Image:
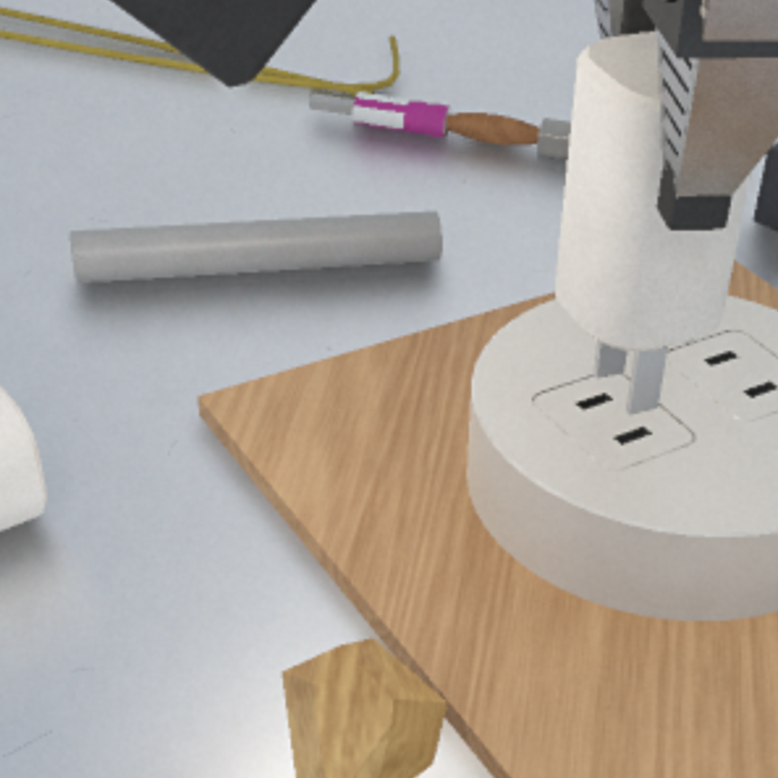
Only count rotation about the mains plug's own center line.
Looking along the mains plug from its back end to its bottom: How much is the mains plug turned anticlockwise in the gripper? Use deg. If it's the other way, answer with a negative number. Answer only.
16

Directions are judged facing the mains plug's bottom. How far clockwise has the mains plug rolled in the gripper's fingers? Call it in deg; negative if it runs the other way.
16

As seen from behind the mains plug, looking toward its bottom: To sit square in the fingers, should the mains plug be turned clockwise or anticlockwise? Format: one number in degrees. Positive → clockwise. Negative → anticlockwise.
16
